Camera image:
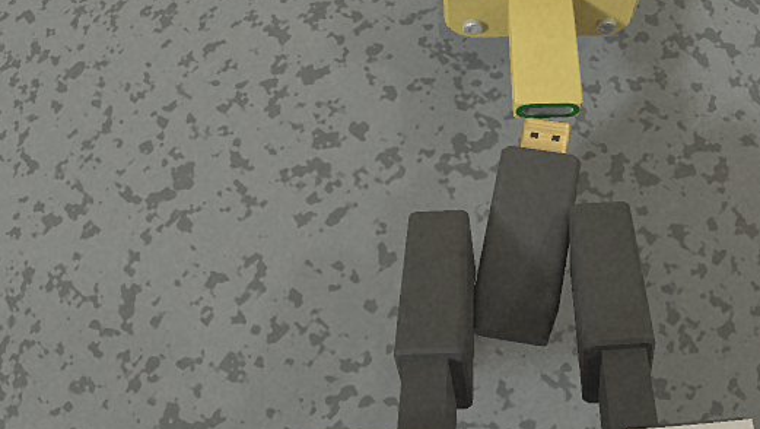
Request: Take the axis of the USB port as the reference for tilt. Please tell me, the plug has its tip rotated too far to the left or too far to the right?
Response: Too far to the right.
